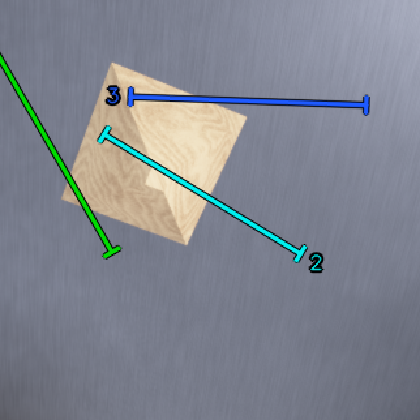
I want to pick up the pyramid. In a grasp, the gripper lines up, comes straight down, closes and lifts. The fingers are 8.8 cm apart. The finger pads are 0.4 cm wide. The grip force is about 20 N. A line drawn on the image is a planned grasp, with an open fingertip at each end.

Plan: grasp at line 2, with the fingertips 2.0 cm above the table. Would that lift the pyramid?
No.
